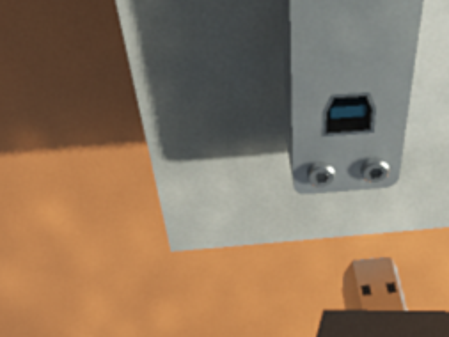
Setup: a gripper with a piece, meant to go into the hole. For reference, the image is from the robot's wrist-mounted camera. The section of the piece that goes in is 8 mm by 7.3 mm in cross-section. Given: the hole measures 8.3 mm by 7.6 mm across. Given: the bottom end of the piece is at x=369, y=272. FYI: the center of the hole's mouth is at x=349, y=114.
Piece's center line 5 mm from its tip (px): x=375, y=300
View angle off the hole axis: 39°
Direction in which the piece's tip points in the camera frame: [-0.14, -0.82, 0.56]
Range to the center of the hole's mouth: 13.3 cm
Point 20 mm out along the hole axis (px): x=369, y=192
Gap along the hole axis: 36.4 mm
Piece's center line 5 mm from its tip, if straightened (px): x=375, y=299
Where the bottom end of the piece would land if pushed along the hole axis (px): x=333, y=117

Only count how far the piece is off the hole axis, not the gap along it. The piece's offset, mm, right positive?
-2.9 mm

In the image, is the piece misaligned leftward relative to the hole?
Yes

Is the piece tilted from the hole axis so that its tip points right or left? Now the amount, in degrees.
1° right

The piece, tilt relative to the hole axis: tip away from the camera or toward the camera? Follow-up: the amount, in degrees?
3° toward
